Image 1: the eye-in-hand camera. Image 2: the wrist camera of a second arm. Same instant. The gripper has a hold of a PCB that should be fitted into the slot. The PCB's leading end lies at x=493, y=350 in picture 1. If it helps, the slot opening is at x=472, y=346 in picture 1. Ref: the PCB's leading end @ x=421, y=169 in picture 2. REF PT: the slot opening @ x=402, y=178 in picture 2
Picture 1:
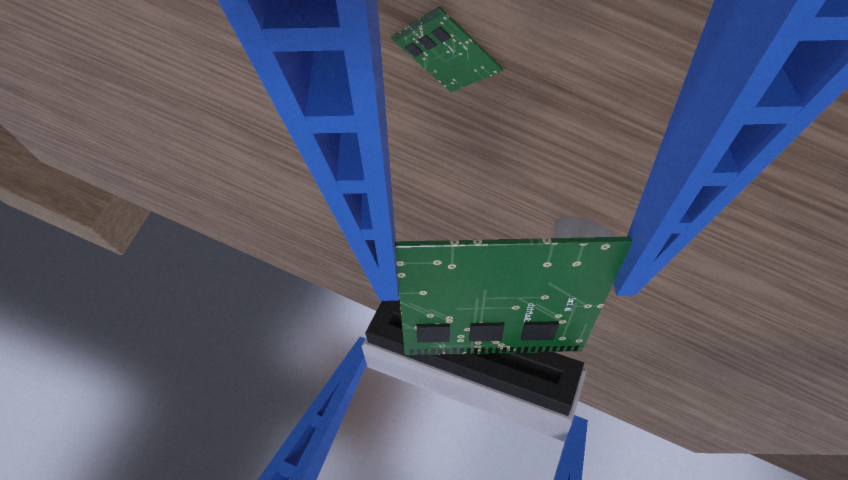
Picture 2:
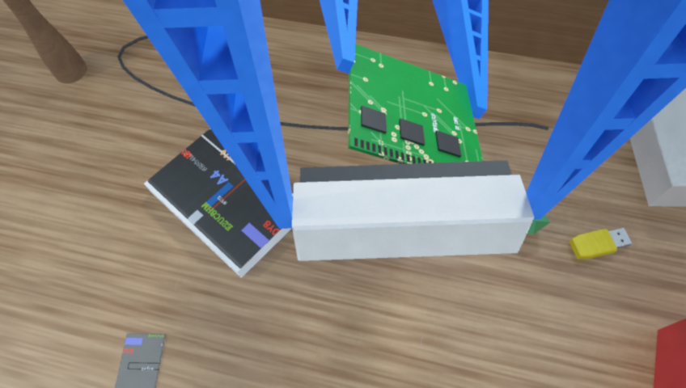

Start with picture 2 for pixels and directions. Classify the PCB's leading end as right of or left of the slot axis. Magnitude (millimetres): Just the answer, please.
7 mm right
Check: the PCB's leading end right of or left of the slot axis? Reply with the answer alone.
right
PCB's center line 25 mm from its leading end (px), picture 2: x=415, y=116
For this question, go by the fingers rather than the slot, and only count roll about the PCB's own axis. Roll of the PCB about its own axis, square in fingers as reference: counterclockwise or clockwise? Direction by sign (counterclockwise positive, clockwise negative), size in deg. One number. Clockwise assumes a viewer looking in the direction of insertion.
0.0
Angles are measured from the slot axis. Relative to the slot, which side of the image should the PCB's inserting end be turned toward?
Right
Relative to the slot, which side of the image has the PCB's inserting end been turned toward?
Left
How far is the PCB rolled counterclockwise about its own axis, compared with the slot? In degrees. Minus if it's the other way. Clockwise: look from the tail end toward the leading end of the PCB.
23.7
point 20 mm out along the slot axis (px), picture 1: x=472, y=312
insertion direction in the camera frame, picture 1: [0.05, 0.59, 0.81]
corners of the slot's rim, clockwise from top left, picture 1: x=393, y=312, x=561, y=371, x=558, y=383, x=387, y=323
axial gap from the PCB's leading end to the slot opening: 3 mm
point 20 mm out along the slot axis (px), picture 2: x=395, y=134
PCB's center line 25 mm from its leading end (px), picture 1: x=501, y=308
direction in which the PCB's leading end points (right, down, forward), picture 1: [0.01, 0.57, 0.82]
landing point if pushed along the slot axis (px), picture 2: x=422, y=176
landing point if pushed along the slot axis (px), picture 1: x=492, y=355
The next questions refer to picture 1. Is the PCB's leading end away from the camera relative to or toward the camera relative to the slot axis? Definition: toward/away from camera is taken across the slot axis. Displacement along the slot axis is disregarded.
toward
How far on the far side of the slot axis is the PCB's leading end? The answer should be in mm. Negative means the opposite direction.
-2
